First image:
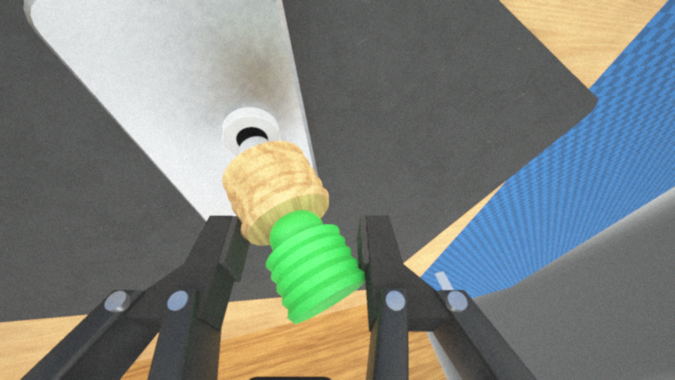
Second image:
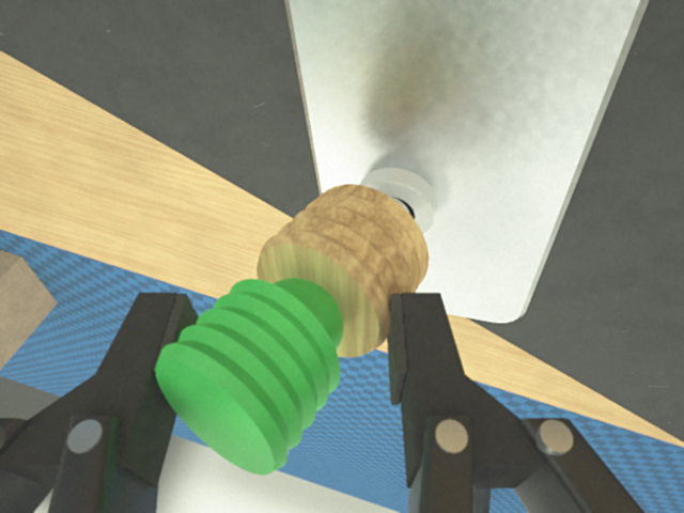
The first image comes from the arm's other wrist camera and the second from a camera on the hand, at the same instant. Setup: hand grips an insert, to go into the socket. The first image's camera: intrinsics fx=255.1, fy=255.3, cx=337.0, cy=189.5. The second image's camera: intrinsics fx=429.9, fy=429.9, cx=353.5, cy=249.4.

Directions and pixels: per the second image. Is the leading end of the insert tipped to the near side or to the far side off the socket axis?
far side
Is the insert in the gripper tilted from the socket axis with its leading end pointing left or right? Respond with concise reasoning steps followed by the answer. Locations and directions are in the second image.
Leading end at (390, 215)
50 mm back along its center line: (276, 347)
If it were straight, that would be at (336, 392)
The difference has a component of 68.2 px left
At about 5.21 px/mm, that's 68.2 / 5.21 = 13.1 mm
Its rear end leans asin(13.1 / 50) = 15° that way, so its leading end points right
Answer: right
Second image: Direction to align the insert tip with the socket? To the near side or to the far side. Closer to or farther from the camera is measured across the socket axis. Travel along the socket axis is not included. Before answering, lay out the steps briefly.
The second image: leading end at (390, 215), socket at (392, 214)
The first image: leading end at (254, 147), socket at (252, 139)
Let g be the gap along the axis, d the offset away from the second image's camera, and s the offset to the right in the second image
s ≈ -0.3 mm
In the second image it looks 0.5 mm out along the axis: 0.71 g + 0.7 d = 0.5
In the first image it looks 3.1 mm out along the axis: 0.6 g - 0.8 d + 0.02 s = 3.1
Solving: g = 2.6 mm, d = -1.9 mm
Answer: far side
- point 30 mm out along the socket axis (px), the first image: (257, 194)
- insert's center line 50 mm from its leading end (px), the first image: (306, 253)
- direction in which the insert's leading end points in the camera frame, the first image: [-0.49, -0.76, 0.43]
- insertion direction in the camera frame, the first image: [-0.26, -0.74, 0.62]
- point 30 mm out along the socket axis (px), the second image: (364, 302)
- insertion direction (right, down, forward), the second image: [0.26, -0.74, 0.62]
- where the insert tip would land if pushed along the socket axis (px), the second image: (392, 209)
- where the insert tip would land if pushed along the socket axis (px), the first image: (253, 143)
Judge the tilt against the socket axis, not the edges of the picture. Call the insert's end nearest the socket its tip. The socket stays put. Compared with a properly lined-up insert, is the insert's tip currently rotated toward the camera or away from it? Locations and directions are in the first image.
The tip is rotated 7° toward the camera.
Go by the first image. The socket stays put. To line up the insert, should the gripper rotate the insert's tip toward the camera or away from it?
Rotate the tip 7° away from the camera.
